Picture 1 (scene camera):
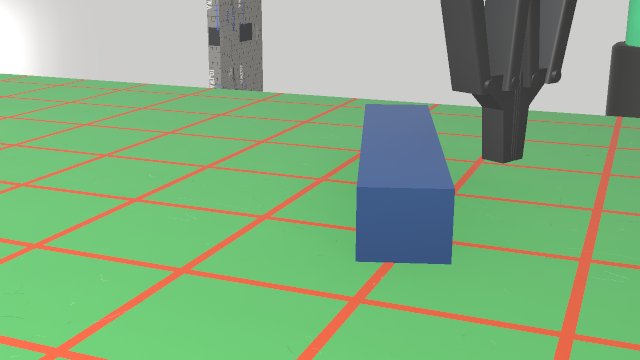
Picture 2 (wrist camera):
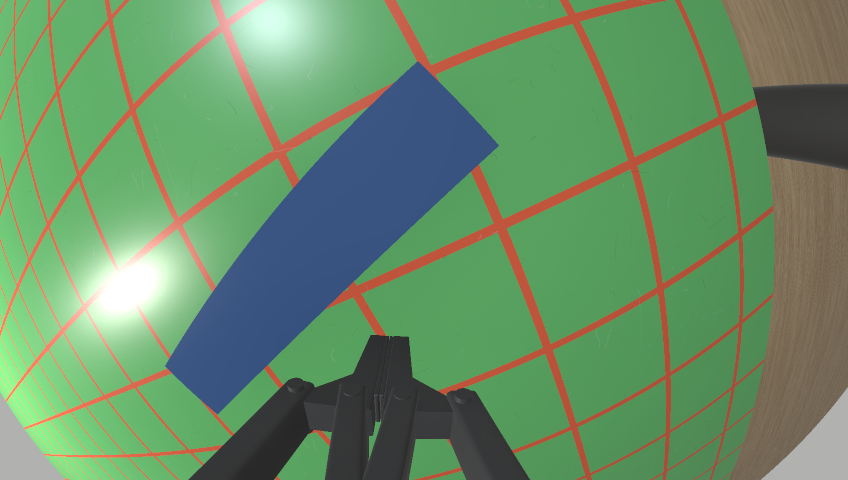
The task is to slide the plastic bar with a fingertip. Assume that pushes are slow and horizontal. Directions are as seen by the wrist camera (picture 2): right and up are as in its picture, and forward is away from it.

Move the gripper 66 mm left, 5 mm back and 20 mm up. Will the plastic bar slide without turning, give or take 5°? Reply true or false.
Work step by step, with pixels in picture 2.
The push goes from (389, 348) to (210, 287).
In picture 2, it goes mostly left.
The center of mass is at (290, 272). Projected to the push's height, it's at (287, 275).
The push's line passes below the center of mass.
Pushing left, below the center of mass, turns it clockwise.
Answer: false

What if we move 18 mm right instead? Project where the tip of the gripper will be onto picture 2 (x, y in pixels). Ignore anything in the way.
(443, 348)
